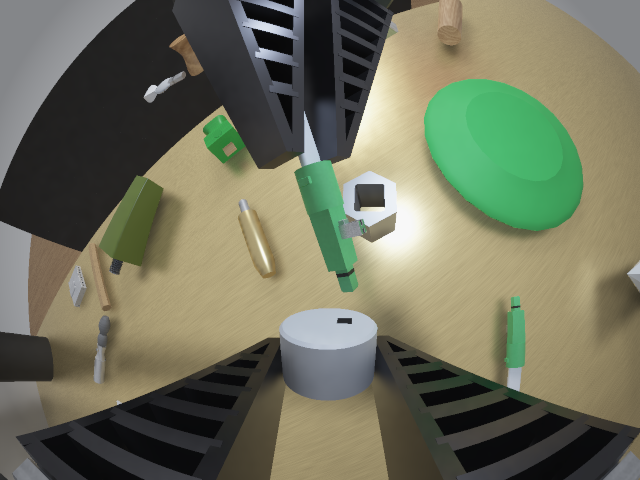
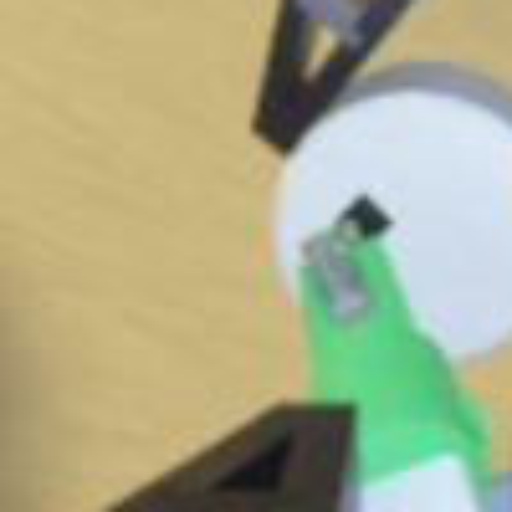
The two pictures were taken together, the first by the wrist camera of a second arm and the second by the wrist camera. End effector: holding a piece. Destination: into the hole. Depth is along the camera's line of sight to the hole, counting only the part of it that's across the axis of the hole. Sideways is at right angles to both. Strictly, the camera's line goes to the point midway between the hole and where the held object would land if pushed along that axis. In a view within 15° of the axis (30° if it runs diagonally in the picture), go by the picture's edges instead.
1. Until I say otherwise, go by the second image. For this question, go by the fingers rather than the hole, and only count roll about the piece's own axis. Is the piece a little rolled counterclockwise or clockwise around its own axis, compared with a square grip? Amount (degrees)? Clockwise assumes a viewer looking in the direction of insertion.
Can't tell exactly from this view: somewhere between 6.0 deg counterclockwise and 38.0 deg counterclockwise. I'd look again from closer, or from another side.
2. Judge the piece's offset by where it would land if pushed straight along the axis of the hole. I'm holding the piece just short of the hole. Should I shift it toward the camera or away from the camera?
I should shift it away from the camera.
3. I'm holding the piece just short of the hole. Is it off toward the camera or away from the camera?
It's off toward the camera.
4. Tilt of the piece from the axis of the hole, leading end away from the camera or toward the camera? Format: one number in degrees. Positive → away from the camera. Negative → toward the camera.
-2.3
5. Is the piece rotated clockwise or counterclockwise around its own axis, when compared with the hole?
Clockwise
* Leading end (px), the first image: (350, 289)
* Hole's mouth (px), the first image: (344, 320)
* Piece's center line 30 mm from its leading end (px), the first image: (316, 179)
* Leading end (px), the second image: (339, 240)
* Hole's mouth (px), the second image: (364, 222)
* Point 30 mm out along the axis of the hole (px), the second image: (310, 358)
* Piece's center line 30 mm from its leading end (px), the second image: (399, 455)
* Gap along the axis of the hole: 9.0 mm
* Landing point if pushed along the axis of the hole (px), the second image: (353, 207)
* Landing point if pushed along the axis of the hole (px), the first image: (350, 321)
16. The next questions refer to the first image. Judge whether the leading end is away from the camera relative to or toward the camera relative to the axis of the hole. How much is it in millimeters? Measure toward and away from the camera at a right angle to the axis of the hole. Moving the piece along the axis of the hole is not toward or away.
Toward, 0.3 mm
